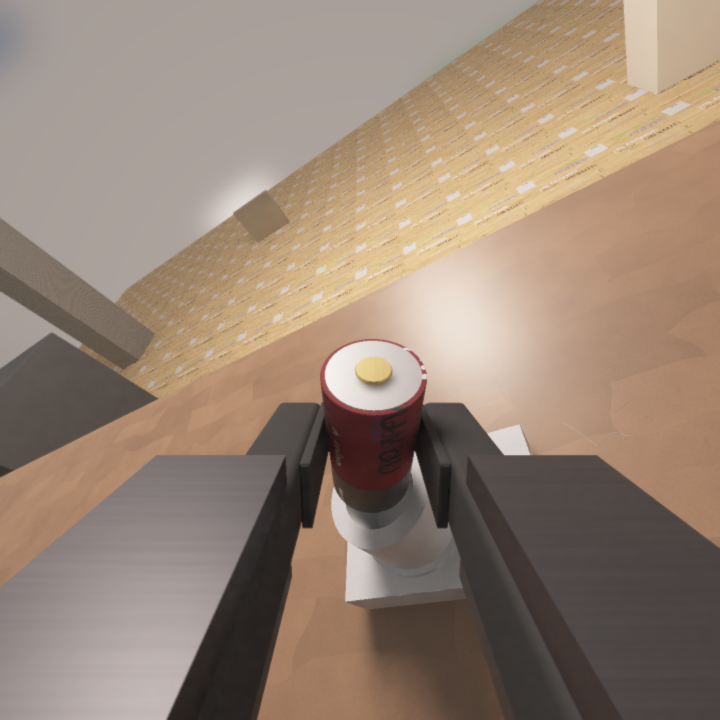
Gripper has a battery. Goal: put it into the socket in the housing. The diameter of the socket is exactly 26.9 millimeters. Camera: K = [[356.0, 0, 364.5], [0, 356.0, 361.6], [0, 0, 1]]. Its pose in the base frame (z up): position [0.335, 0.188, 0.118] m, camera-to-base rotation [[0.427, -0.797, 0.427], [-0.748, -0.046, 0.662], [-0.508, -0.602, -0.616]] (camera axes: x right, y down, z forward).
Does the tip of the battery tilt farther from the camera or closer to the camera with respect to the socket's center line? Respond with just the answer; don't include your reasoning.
farther
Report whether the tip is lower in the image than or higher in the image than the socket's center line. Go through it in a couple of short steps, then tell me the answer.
Tip at (371, 475), socket at (377, 488)
Gap along the axis ≈ 6.5 mm
Pushed straight in, it lands at (380, 482)
Its miss has a component of 6.1 px up in the image
Scale that way ≈ 2.95 px/mm
Offset = 6.1 / 2.95 = 2.1 mm
So: higher
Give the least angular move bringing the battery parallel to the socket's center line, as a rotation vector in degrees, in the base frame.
[-26, -17, 0]
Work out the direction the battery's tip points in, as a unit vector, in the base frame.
[-0.28, 0.42, -0.86]
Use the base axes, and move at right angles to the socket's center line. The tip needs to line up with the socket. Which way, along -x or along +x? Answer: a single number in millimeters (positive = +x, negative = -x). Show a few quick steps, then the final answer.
Move down in the image ≈ 2.1 mm, along [-0.97, 0.26, 0.00]
Move farther from the camera ≈ -0.5 mm, along [0.26, 0.97, 0.00]
x: 2.1 × -0.97 + -0.5 × 0.26 = -2.2 mm
So: -2.2
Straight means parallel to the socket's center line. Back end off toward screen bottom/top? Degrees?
Toward screen top, 22°
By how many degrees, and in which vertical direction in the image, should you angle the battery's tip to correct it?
22° up
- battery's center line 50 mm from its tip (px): (373, 372)
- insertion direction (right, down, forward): [0.51, 0.60, 0.62]
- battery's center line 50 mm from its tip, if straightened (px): (273, 395)
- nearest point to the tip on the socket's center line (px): (368, 481)
